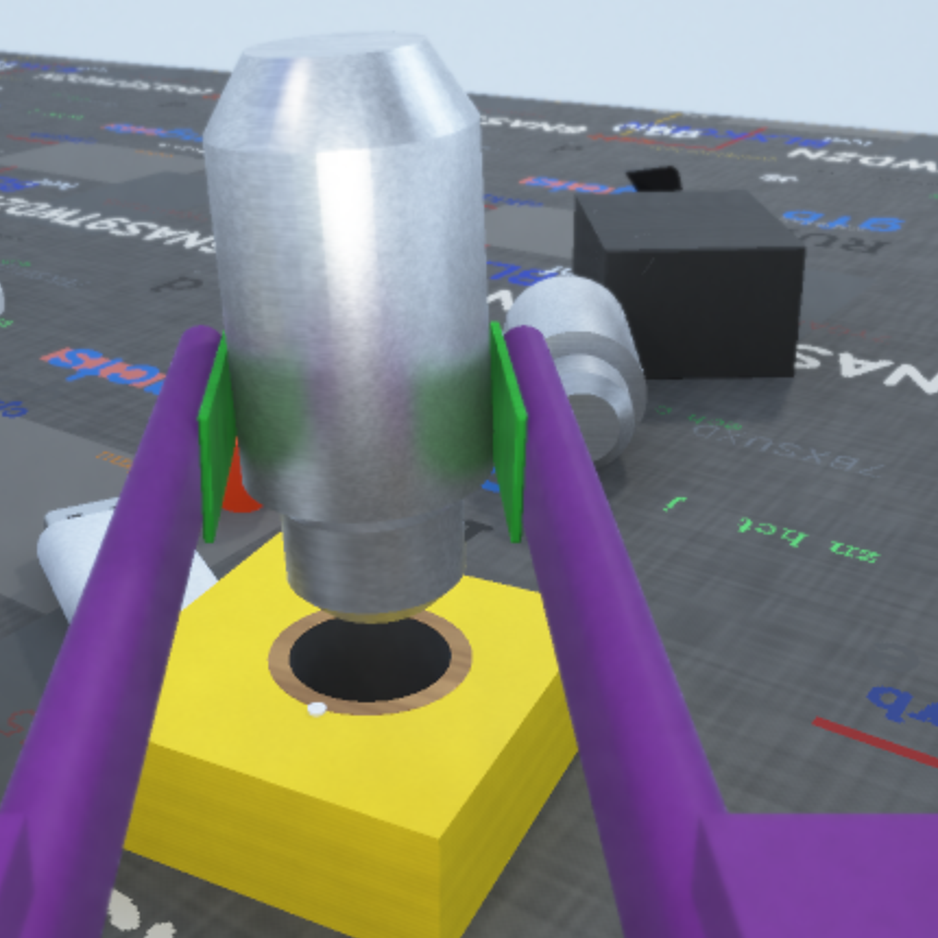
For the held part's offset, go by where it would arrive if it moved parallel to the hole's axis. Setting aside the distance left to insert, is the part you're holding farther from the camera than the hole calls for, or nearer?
Nearer
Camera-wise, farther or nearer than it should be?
Nearer
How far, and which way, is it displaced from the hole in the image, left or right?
1.1 mm right
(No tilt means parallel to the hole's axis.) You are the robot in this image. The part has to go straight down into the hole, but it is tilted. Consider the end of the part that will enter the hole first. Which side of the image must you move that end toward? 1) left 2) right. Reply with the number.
1
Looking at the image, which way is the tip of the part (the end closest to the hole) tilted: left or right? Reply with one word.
right
